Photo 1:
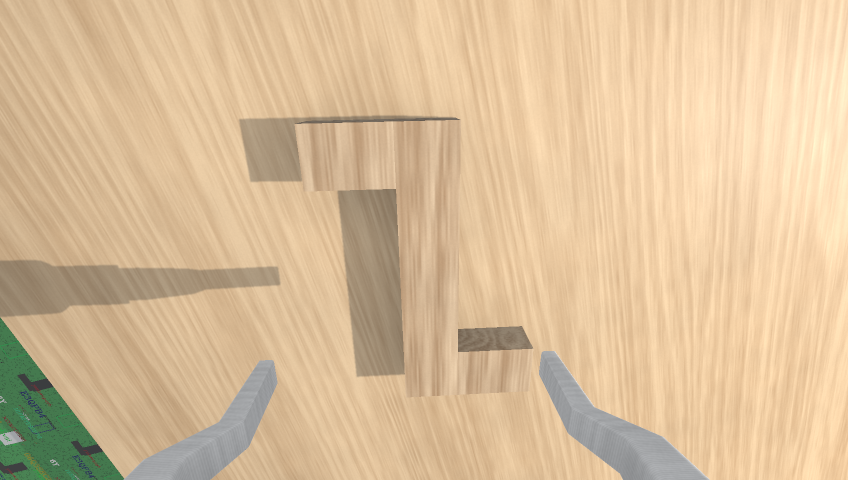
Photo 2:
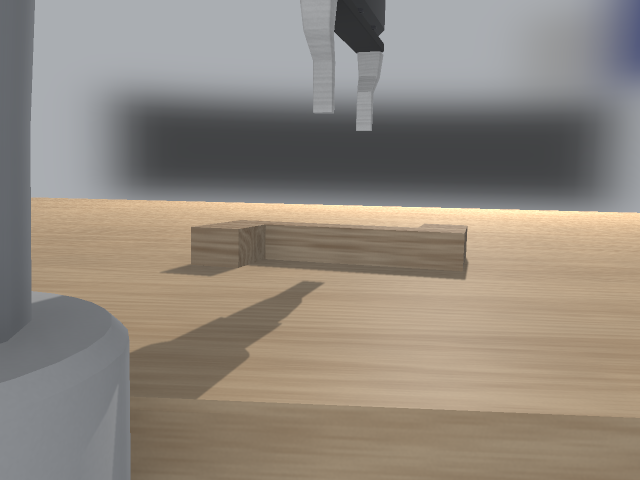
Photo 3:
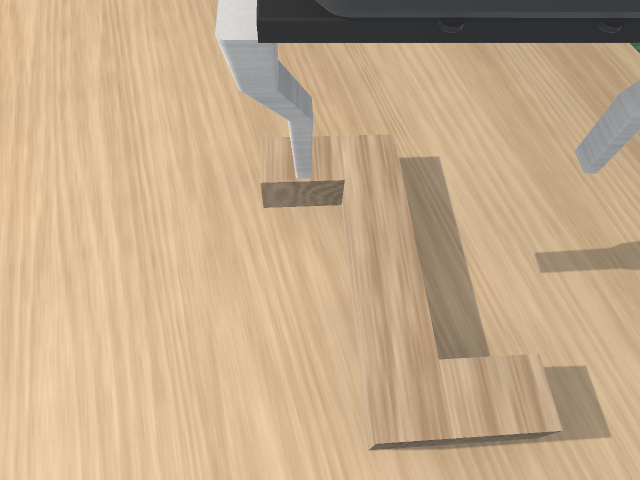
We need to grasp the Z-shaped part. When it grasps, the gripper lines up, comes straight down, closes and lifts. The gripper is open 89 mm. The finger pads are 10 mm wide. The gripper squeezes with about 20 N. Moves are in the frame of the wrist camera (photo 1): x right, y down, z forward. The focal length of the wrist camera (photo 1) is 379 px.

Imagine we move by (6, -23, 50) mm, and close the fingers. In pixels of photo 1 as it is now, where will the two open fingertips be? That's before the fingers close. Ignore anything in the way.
(331, 284) and (520, 280)

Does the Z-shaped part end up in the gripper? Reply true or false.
false
